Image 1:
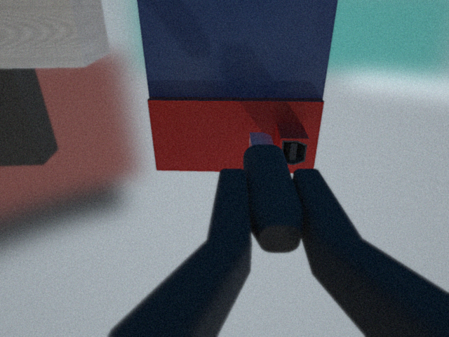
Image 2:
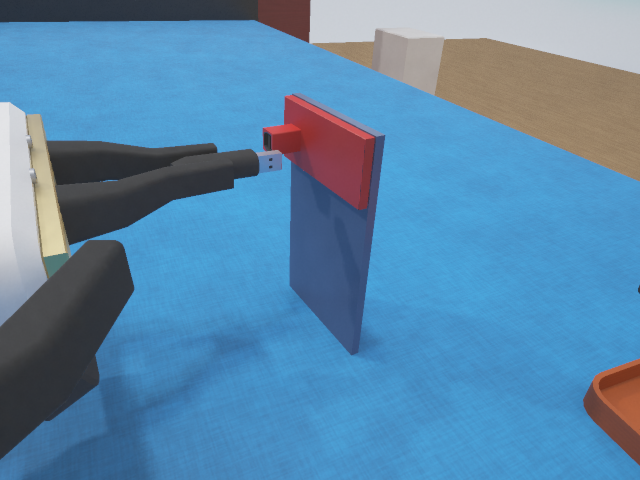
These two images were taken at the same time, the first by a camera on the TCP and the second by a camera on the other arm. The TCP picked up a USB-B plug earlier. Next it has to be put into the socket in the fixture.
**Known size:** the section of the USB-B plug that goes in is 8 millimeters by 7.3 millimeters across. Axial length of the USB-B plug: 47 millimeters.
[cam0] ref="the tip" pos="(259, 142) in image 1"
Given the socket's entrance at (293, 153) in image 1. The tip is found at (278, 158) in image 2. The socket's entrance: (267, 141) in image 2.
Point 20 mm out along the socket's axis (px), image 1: (303, 183)
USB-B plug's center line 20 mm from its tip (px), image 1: (265, 172)
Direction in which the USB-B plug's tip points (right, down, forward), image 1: [0.01, -0.50, 0.86]
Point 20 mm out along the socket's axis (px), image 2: (227, 148)
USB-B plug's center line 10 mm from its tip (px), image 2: (258, 161)
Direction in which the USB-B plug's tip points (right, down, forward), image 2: [0.87, -0.21, 0.45]
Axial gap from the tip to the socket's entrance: 0 mm
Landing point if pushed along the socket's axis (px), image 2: (279, 158)
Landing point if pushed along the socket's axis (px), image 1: (259, 142)
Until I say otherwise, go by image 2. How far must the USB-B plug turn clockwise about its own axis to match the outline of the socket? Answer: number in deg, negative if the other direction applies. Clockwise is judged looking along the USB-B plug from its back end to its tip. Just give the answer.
0
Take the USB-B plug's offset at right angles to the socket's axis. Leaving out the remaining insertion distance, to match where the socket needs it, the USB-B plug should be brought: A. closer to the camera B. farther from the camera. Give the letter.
B
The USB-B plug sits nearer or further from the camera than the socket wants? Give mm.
Nearer, 10 mm.
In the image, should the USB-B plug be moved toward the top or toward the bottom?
Top
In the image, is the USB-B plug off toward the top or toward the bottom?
Bottom
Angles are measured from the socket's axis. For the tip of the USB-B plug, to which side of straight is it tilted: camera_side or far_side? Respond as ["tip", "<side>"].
["tip", "camera_side"]
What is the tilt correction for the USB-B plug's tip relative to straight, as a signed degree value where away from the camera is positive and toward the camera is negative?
+2°
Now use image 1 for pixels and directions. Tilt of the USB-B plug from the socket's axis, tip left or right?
Left
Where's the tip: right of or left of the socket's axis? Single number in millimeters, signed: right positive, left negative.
-10
